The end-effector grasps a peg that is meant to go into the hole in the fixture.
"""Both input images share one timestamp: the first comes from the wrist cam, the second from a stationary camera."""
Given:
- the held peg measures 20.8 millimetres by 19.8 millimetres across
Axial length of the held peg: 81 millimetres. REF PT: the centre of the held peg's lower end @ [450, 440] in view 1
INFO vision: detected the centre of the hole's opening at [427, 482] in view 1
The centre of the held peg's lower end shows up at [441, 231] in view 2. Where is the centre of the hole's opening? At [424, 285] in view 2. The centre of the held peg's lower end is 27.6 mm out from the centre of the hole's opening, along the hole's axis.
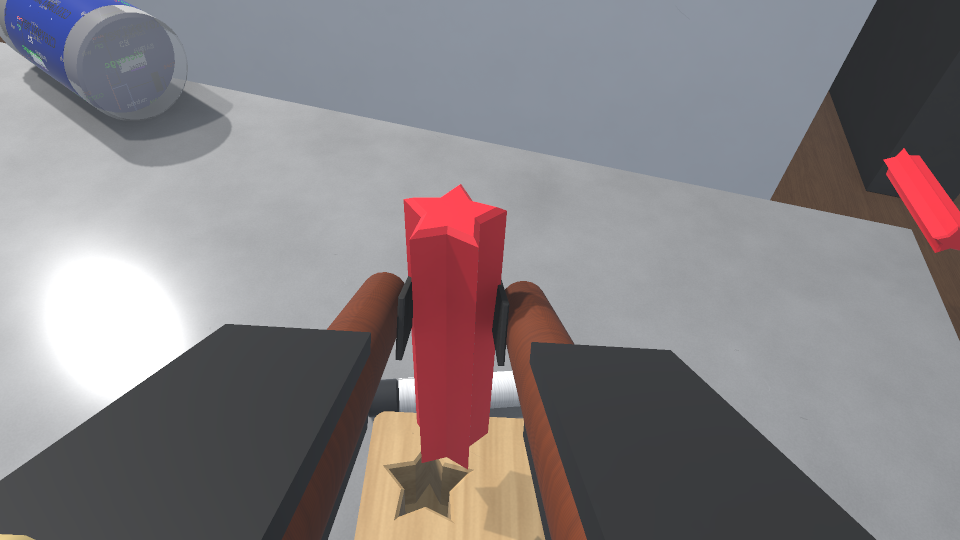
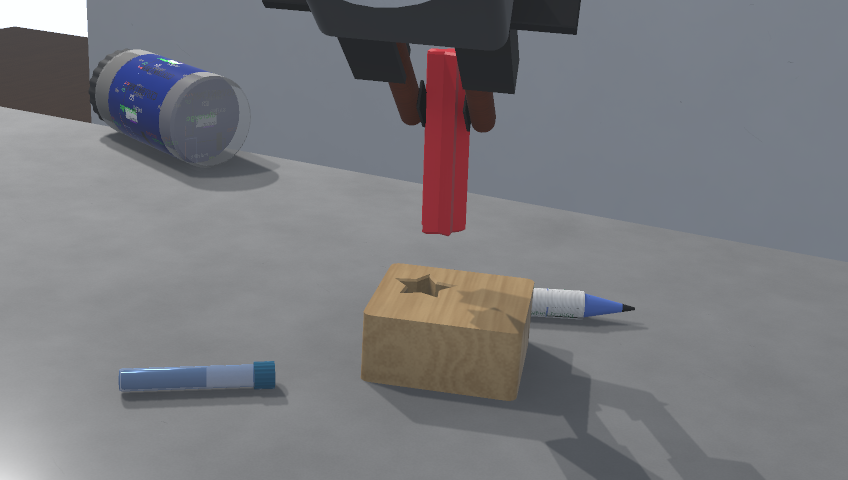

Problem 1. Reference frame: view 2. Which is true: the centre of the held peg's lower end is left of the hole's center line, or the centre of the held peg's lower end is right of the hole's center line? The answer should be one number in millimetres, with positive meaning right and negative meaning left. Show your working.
Tip at [441, 231], hole at [424, 285]
Gap along the axis ≈ 27.6 mm
Pushed straight in, it lands at [437, 287]
Its miss has a component of 13.2 px right
Scale that way ≈ 2.16 px/mm
Offset = 13.2 / 2.16 = 6.1 mm
So: 6.1
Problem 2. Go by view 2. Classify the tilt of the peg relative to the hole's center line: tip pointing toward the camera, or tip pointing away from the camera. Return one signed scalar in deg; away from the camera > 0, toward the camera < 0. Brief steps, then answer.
Tip at [441, 231]
50 mm back along its center line: [445, 121]
If it were straight, that would be at [448, 123]
The difference has a component of 1.3 px away from the camera
At about 0.53 px/mm, that's 1.3 / 0.53 = 2.5 mm
Its upper end leans asin(2.5 / 50) = 3° that way, so its tip points toward the camera
So: -3
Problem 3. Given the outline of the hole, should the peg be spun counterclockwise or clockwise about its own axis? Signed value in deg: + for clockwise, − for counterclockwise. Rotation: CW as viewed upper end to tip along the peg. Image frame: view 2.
-7
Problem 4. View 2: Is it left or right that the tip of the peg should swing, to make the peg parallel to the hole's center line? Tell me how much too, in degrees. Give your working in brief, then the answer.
Tip at [441, 231]
50 mm back along its center line: [445, 121]
If it were straight, that would be at [448, 123]
The difference has a component of 3.3 px left
At about 2.28 px/mm, that's 3.3 / 2.28 = 1.4 mm
Its upper end leans asin(1.4 / 50) = 2° that way, so its tip points right
So: Left, 2°
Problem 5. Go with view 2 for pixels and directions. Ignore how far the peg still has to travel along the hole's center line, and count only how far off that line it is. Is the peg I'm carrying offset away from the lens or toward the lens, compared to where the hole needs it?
It's offset toward the lens.
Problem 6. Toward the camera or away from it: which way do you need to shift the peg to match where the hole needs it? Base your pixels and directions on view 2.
Away
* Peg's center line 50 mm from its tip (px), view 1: [451, 321]
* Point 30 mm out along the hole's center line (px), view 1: [428, 434]
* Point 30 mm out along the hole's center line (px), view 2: [428, 224]
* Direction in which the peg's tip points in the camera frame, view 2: [-0.03, 0.96, 0.28]
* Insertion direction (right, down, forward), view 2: [-0.06, 0.94, 0.33]
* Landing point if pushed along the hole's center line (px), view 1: [447, 483]
